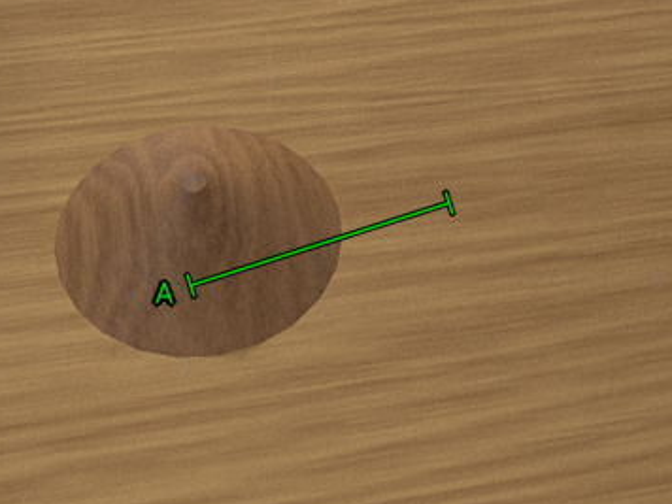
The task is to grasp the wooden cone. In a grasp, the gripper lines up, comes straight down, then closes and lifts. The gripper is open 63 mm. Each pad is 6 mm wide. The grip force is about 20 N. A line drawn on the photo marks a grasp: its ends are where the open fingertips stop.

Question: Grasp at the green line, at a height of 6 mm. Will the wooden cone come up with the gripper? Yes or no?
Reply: No
